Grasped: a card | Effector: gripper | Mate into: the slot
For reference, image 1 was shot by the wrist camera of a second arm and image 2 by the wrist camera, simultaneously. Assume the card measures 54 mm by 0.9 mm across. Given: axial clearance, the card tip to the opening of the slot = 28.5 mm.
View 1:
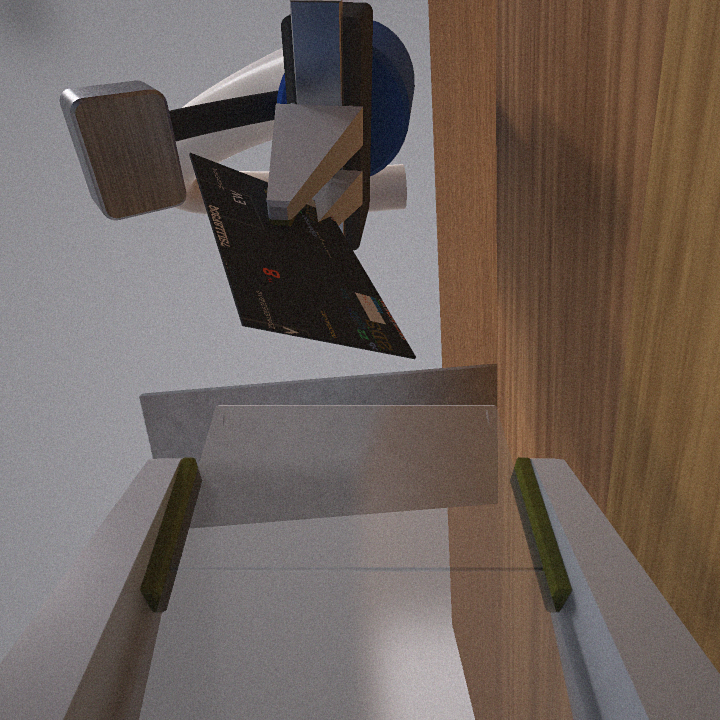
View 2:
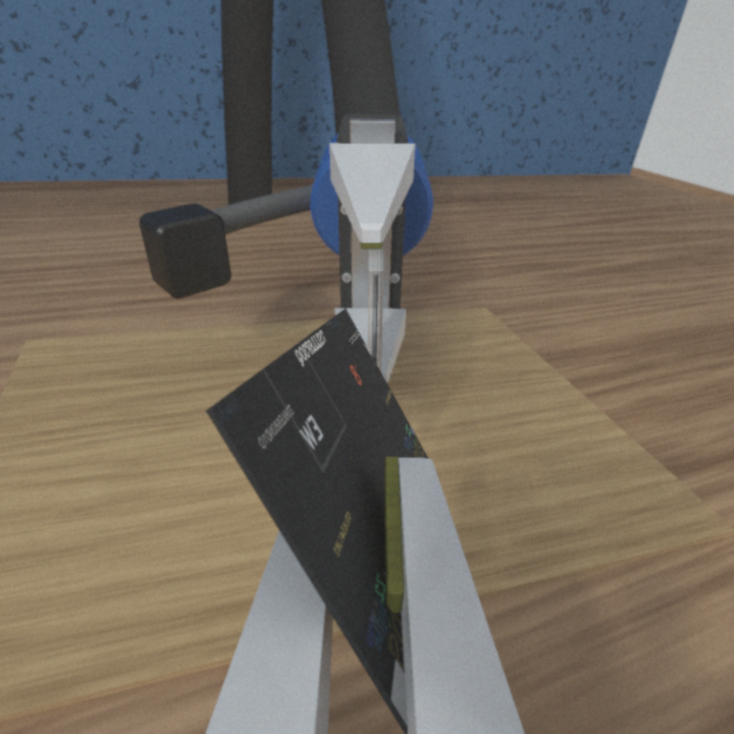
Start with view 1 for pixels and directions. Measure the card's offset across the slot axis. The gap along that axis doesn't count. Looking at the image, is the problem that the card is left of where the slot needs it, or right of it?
It's left of it.
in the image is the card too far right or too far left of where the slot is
too far left
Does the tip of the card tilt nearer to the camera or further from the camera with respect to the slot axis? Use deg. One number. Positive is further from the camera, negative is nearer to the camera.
8
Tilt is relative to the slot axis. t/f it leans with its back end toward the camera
true
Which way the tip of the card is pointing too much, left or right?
It points too much to the right.
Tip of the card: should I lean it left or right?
Left.
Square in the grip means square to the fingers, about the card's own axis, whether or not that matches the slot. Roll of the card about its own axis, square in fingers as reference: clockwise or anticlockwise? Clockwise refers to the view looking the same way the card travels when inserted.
Anticlockwise
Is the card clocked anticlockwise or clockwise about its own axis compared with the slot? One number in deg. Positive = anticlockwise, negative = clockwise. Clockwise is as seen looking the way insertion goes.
31
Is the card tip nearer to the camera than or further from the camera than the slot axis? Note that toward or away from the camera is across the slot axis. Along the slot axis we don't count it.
Further
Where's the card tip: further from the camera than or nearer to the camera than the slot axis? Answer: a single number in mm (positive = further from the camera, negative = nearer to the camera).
4.8
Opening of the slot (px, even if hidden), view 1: [356, 411]
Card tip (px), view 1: [339, 344]
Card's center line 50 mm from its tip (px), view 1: [289, 236]
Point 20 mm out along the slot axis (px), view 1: [356, 351]
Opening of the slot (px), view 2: [374, 351]
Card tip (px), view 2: [391, 394]
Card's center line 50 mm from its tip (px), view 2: [366, 471]
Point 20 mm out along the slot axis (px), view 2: [374, 388]
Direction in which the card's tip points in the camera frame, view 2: [0.15, -0.24, 0.96]
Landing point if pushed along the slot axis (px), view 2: [389, 340]
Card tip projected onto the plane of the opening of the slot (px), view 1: [336, 426]
